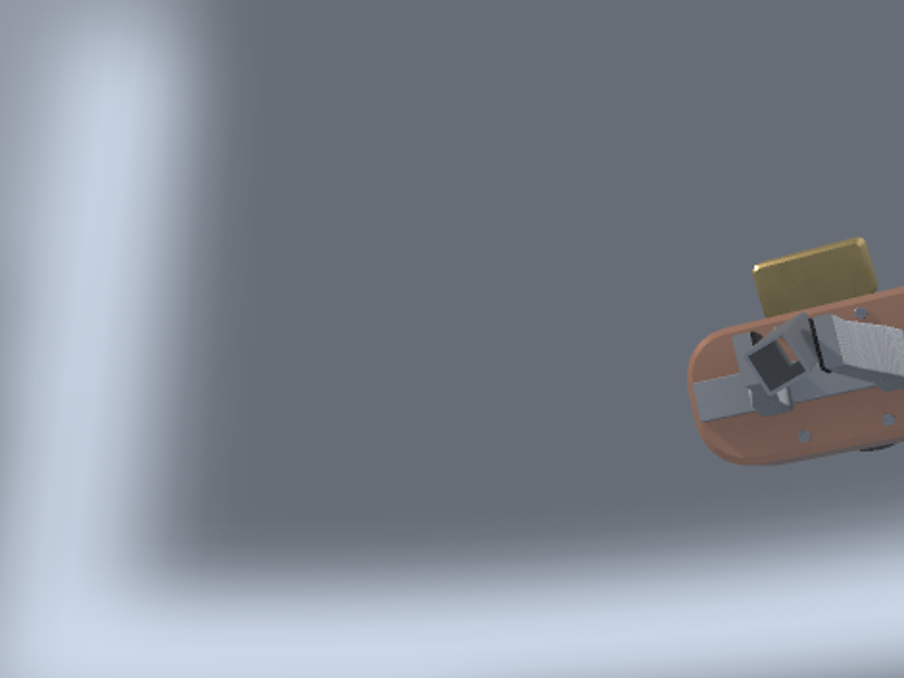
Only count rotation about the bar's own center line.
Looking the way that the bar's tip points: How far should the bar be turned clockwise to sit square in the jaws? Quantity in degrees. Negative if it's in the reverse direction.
-18
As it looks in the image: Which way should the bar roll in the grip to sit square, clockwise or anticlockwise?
clockwise
